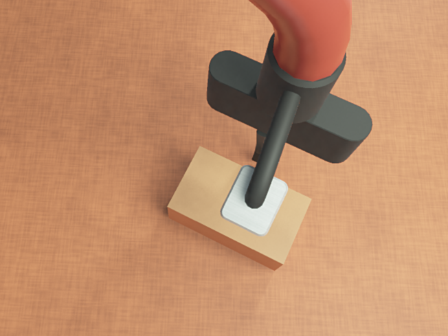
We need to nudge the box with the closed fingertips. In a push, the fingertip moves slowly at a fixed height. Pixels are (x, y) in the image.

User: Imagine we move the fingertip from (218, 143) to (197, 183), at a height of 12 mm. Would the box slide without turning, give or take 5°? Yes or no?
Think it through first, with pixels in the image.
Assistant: In the image, it goes mostly down.
The center of mass is at (237, 208).
The push's line passes left of the center of mass.
Pushing down, left of the center of mass, turns it counterclockwise.
Answer: No
